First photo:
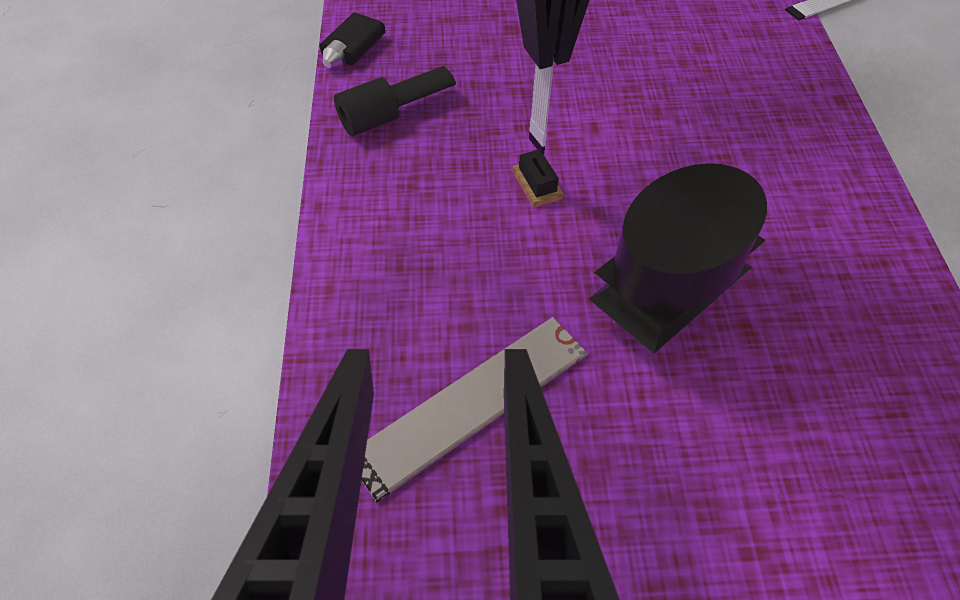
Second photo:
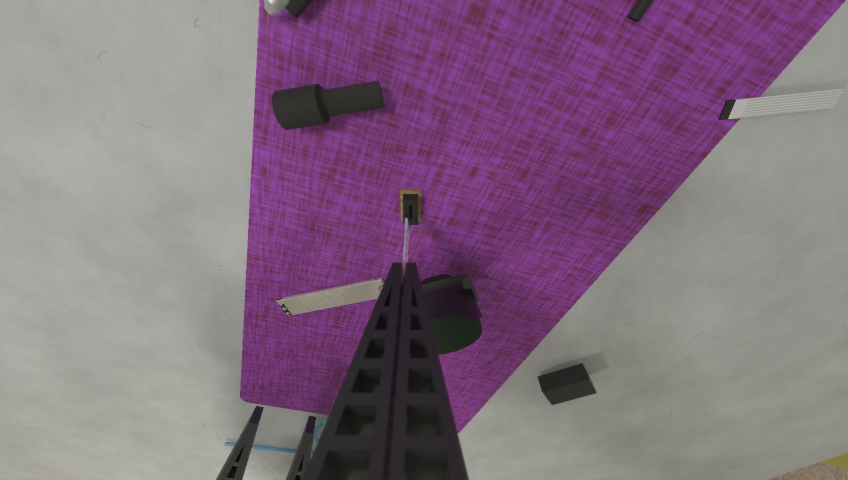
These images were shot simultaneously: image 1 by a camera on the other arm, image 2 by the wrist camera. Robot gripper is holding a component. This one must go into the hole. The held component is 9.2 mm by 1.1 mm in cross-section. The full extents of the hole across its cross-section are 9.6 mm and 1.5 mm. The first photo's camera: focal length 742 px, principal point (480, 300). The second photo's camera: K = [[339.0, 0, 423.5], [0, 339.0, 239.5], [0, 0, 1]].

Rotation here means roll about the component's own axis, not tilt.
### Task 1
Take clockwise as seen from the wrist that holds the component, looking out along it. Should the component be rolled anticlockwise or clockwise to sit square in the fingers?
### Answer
Clockwise

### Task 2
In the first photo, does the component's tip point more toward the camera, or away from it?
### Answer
Away

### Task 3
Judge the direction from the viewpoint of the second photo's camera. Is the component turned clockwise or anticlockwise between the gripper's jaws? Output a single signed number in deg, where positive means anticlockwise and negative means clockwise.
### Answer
+6
